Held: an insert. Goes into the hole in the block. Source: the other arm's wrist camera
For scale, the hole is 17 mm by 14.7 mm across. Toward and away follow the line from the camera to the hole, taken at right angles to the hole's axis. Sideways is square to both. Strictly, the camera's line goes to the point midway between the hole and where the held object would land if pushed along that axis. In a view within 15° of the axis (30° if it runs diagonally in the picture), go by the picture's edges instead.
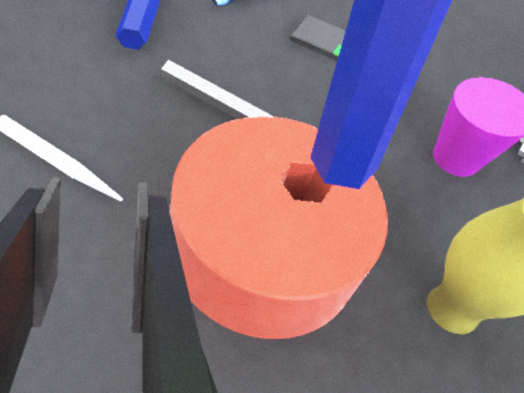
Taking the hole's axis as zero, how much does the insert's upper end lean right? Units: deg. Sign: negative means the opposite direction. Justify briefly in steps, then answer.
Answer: Tip at [342, 165]
30 mm back along its center line: [374, 76]
If it were straight, that would be at [385, 77]
The difference has a component of 10.5 px left
At about 5.42 px/mm, that's 10.5 / 5.42 = 1.9 mm
Its upper end leans asin(1.9 / 30) = 4° that way, so its tip points right
Answer: -4
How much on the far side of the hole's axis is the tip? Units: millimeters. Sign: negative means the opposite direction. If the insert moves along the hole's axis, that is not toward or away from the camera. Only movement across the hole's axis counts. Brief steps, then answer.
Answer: Tip at [342, 165], hole at [306, 181]
Gap along the axis ≈ 45.9 mm
Pushed straight in, it lands at [299, 253]
Its miss has a component of 68.5 px toward the camera
Scale that way ≈ 2.69 px/mm
Offset = 68.5 / 2.69 = 25.5 mm
Answer: -25.5
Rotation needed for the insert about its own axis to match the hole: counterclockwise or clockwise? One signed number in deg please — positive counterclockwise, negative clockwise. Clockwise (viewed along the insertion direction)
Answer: 9
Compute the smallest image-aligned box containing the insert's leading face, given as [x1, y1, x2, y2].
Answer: [314, 144, 370, 187]
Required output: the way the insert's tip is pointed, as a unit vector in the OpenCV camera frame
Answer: [0.07, 0.63, 0.77]
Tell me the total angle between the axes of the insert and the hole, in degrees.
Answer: 4 deg
